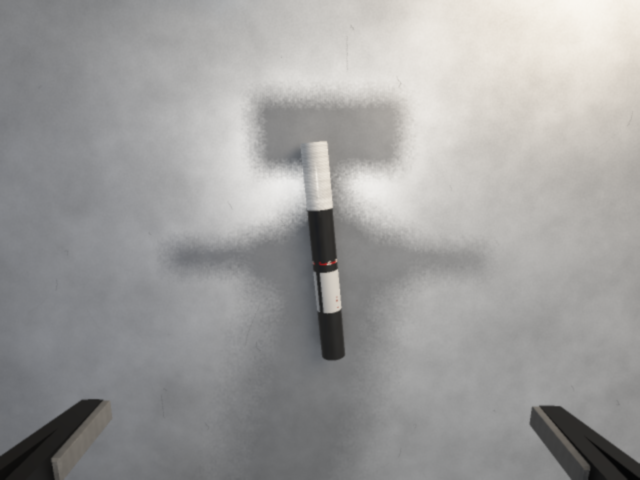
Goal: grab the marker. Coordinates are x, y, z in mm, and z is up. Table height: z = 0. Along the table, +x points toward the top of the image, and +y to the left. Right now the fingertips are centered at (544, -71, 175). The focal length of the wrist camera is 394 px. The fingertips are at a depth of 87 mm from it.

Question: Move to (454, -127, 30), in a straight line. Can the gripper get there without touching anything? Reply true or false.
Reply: true

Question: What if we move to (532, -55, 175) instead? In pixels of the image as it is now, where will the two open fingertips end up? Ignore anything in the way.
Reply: (49, 455) and (454, 461)

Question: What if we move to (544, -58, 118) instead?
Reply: (160, 308) and (413, 311)

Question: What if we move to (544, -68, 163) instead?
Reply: (128, 377) and (494, 382)

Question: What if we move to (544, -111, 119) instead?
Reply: (305, 309) and (561, 313)
